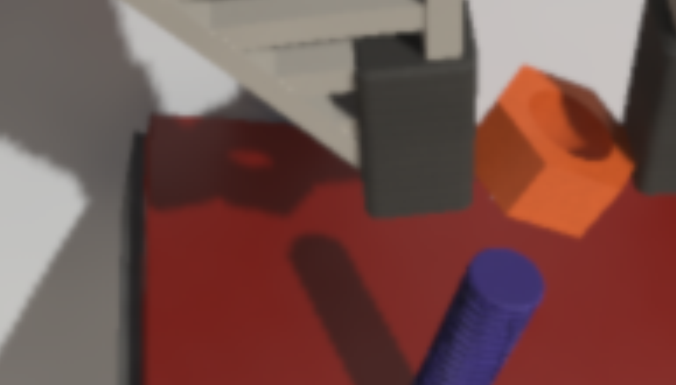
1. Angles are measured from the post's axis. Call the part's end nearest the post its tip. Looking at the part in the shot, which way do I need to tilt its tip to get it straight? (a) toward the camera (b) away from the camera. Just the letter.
b

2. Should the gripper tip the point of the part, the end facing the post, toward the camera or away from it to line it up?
Away from it

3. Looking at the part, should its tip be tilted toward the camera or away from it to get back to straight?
away

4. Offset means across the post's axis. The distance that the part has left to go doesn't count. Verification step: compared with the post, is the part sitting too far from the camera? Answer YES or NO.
NO

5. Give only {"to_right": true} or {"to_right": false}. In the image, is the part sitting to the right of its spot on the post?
{"to_right": false}

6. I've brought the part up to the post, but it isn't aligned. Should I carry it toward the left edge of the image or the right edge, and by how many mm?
The right edge, 2.5 mm

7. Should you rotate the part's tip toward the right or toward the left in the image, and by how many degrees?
Toward the right, 10°

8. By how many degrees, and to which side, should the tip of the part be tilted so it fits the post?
10° to the right

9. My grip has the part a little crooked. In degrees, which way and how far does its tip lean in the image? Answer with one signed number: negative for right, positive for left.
10°
